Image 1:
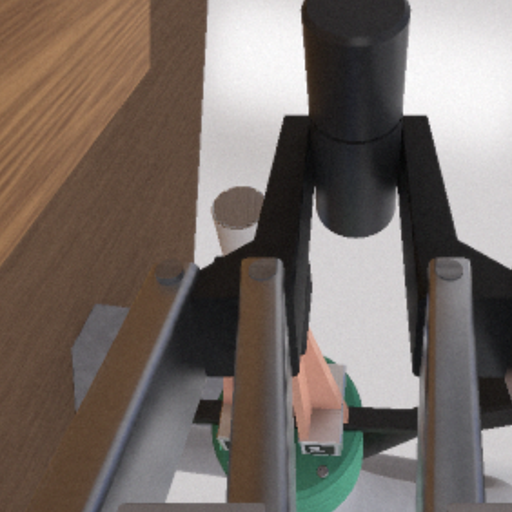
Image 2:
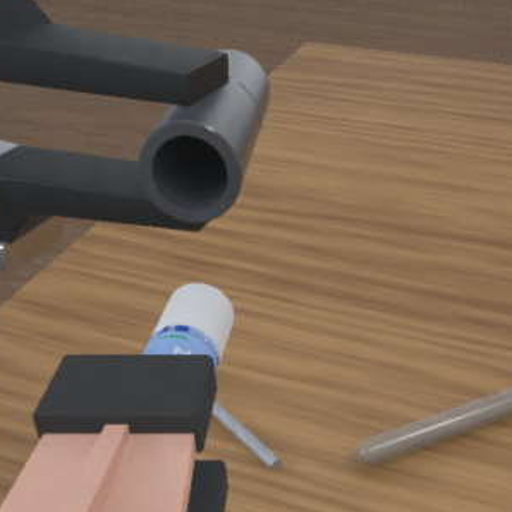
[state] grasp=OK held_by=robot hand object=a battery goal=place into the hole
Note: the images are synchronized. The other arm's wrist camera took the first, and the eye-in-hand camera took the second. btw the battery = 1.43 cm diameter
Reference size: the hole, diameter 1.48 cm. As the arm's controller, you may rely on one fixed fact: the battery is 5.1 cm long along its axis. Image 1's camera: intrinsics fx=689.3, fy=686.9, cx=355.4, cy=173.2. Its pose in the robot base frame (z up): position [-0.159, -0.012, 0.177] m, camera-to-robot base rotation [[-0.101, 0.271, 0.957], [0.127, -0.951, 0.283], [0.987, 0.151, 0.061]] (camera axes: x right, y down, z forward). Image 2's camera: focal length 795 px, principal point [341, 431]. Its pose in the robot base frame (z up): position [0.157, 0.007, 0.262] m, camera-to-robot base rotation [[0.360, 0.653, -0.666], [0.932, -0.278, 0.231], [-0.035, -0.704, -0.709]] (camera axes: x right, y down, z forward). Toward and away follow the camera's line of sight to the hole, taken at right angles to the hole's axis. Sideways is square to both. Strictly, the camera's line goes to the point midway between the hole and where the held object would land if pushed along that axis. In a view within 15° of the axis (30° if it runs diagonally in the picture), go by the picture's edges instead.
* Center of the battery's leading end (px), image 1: [239, 206]
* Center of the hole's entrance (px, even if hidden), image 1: [355, 205]
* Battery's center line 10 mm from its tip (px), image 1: [244, 229]
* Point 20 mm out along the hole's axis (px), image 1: [355, 248]
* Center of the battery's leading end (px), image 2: [201, 312]
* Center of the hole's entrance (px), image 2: [189, 174]
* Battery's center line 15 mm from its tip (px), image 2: [186, 348]
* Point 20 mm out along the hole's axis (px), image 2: [170, 213]
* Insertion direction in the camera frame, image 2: [0.02, -0.60, 0.80]
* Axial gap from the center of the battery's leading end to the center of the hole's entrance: 1.3 mm
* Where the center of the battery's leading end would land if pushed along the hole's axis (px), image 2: [202, 309]
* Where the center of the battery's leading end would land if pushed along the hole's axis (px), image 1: [238, 203]
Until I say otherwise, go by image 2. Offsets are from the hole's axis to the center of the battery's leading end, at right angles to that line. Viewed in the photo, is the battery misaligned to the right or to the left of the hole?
Right
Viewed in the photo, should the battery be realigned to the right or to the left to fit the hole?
Left
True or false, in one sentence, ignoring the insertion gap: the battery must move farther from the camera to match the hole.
False, it must not move farther from the camera.
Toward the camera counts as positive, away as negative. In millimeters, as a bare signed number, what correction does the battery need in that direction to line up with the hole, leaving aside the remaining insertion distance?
27.1
